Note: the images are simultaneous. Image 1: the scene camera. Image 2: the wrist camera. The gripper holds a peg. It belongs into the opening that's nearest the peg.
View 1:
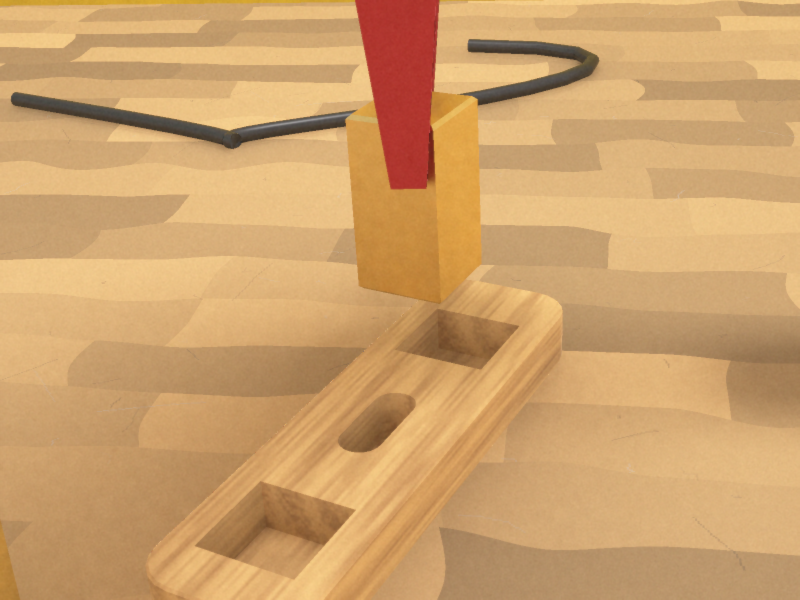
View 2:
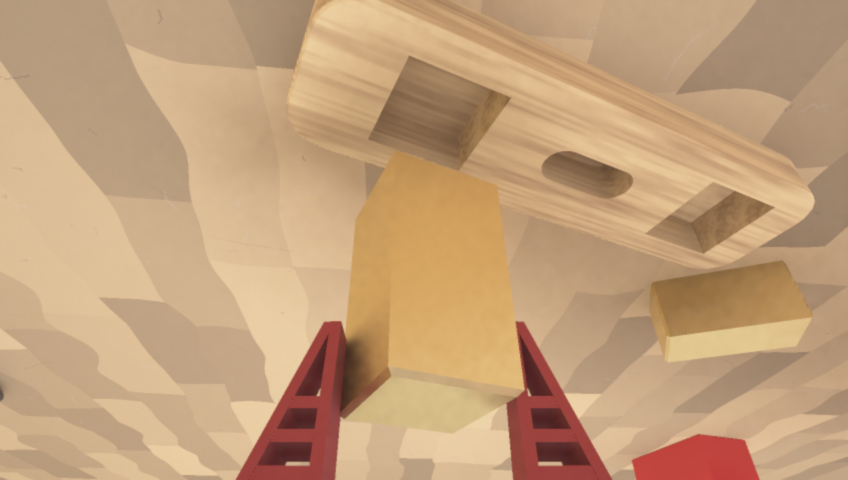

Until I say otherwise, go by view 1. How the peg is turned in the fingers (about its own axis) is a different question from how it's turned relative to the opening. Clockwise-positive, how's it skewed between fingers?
+26°

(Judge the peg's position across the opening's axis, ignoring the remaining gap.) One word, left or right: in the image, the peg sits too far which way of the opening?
left

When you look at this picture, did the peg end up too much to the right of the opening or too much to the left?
left

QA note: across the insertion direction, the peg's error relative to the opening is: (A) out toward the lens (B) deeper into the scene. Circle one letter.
B

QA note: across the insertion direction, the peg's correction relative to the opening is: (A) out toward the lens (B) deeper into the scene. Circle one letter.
A
